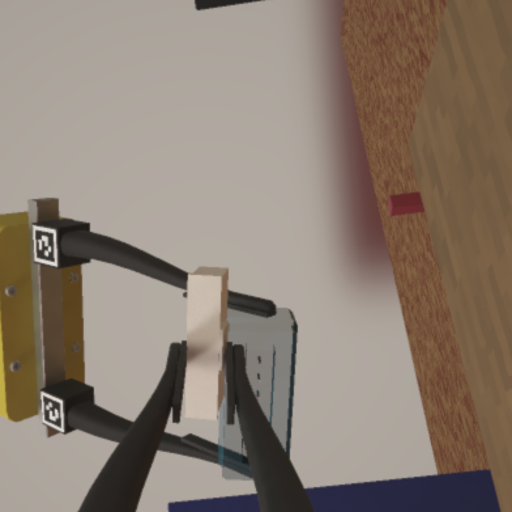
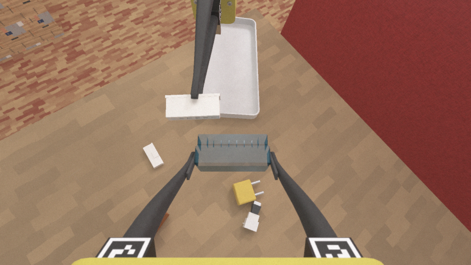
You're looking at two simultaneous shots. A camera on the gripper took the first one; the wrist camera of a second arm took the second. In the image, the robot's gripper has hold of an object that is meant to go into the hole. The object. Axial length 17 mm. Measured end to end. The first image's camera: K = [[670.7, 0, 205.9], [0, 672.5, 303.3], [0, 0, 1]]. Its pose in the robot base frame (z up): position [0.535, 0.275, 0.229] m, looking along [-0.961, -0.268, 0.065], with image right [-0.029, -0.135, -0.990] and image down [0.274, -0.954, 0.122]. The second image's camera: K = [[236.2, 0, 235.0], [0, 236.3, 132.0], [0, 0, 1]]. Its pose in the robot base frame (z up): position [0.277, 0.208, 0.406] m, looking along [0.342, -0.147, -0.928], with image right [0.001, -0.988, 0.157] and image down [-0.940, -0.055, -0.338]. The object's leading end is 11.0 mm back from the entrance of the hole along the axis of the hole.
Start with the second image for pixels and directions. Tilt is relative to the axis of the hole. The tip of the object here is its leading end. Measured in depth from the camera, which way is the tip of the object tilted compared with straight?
Away from the camera
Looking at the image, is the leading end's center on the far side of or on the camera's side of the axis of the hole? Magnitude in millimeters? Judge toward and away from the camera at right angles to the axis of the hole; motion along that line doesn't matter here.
12.5 mm to the camera's side
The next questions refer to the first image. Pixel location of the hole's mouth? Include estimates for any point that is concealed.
(258, 408)
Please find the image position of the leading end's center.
(212, 332)
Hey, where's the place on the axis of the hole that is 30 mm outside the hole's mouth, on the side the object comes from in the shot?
(264, 454)
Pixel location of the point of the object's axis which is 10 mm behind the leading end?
(206, 341)
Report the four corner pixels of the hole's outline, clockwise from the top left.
(246, 350), (275, 350), (269, 464), (241, 463)
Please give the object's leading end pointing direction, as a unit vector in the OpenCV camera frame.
[0.16, -0.23, 0.96]
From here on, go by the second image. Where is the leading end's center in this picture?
(193, 118)
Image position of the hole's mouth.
(232, 138)
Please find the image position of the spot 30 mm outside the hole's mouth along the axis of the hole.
(232, 104)
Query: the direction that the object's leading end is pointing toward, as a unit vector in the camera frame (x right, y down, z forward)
[0.04, 0.98, -0.21]
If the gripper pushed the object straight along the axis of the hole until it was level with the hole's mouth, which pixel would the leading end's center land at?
(192, 131)
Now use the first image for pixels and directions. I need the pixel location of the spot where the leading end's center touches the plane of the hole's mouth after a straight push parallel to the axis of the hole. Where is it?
(212, 321)
